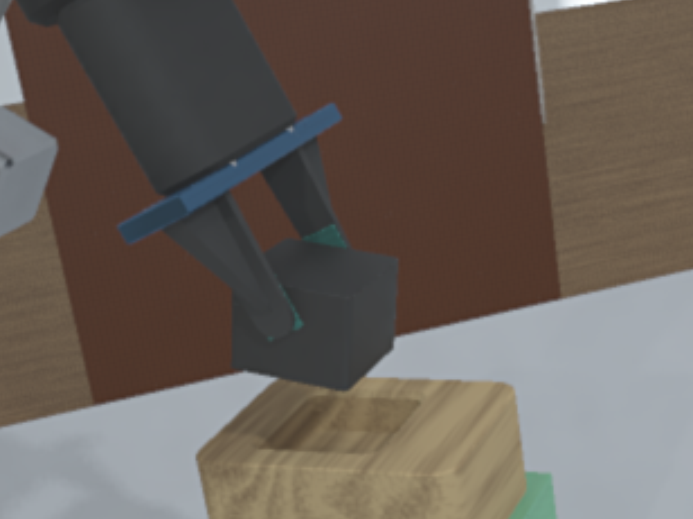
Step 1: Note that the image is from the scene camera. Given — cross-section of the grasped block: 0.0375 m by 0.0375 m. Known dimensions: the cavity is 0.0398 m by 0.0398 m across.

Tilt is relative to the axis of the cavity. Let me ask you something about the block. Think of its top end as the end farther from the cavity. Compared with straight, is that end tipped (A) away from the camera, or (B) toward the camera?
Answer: B
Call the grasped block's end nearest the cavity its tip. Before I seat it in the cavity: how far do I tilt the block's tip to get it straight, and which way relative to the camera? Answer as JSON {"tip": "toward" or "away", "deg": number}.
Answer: {"tip": "toward", "deg": 2}
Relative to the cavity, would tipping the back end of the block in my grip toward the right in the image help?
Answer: No
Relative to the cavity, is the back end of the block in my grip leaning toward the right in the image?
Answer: Yes
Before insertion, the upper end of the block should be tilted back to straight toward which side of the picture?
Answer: Left
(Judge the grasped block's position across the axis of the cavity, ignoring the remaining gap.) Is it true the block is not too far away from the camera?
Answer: Yes
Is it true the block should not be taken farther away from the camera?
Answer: No
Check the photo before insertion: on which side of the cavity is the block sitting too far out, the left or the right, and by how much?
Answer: The left, 4.6 mm
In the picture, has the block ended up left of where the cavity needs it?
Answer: Yes
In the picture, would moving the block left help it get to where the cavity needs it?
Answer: No
